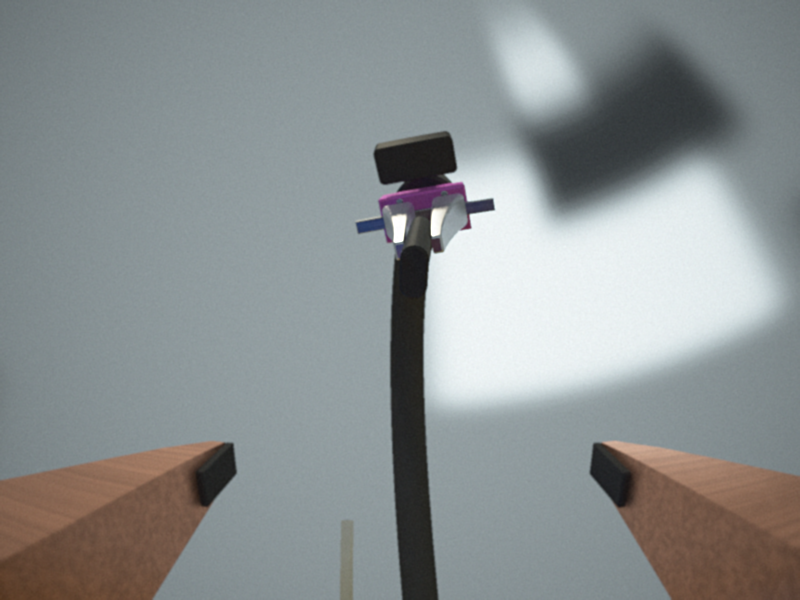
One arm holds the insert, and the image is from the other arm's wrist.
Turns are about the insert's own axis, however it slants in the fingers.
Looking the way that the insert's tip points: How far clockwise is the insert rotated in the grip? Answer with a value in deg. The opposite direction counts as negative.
-13

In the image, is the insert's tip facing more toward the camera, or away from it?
toward

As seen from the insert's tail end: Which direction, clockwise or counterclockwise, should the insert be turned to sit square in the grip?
clockwise

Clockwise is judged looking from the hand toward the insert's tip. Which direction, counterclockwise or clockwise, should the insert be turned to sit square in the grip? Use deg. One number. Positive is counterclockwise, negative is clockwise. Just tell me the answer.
-13
